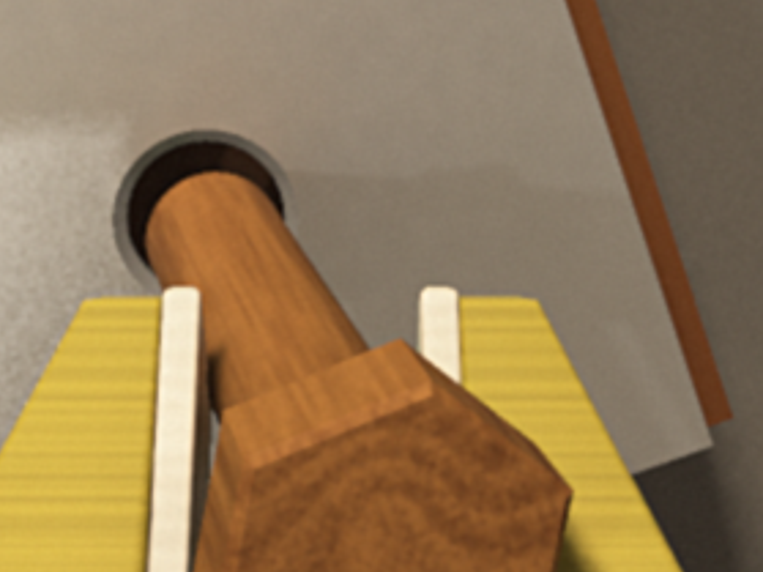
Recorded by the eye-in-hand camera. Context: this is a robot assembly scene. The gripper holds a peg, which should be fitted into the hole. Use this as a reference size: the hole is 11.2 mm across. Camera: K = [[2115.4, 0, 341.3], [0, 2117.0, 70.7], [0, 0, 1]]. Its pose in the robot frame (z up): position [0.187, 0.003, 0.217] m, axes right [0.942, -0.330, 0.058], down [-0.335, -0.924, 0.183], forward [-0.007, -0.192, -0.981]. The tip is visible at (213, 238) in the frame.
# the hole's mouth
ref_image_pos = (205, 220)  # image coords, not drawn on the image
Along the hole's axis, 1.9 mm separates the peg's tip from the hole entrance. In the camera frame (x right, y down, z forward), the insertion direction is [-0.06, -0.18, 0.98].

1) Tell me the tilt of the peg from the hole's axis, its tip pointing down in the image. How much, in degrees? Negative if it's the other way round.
-1

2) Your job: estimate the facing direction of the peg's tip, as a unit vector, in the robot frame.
[-0.14, 0.07, -0.99]

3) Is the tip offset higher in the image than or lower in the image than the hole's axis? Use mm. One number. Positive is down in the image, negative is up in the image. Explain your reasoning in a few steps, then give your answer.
Tip at (213, 238), hole at (205, 220)
Gap along the axis ≈ 1.9 mm
Pushed straight in, it lands at (213, 231)
Its miss has a component of 10.9 px down in the image
Scale that way ≈ 13.81 px/mm
Offset = 10.9 / 13.81 = 0.8 mm
So: 0.8

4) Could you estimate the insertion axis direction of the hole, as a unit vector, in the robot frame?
[0.00, 0.00, -1.00]

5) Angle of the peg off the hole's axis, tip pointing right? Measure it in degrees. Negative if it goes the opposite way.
-9

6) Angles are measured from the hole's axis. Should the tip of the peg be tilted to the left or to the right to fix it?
The tip should be tilted to the right.
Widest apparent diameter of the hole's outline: 160 px
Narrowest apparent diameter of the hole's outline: 154 px
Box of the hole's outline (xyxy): [125, 142, 285, 297]
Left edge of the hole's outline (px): (125, 221)
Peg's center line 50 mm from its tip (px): (374, 533)
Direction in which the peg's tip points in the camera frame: [-0.21, -0.20, 0.96]
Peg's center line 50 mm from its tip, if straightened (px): (212, 520)
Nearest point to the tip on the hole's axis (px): (205, 227)
